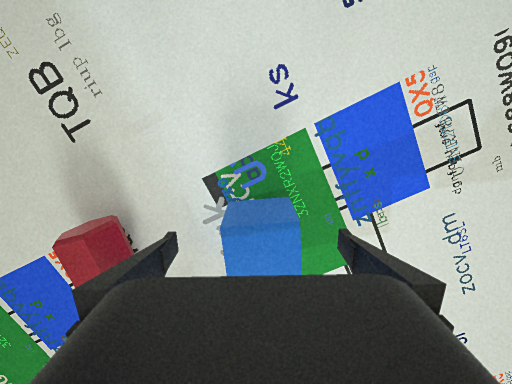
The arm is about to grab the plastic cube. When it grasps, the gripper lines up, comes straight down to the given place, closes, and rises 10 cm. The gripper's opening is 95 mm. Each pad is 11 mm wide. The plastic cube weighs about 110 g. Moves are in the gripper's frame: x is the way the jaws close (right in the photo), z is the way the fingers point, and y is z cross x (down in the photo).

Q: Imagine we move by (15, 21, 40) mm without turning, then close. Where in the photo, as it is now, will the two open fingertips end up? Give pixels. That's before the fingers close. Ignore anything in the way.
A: (216, 241) and (338, 239)

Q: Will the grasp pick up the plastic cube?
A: Yes.

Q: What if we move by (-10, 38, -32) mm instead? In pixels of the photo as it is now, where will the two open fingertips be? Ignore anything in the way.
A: (146, 340) and (333, 337)

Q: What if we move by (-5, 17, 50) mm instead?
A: (193, 231) and (309, 229)
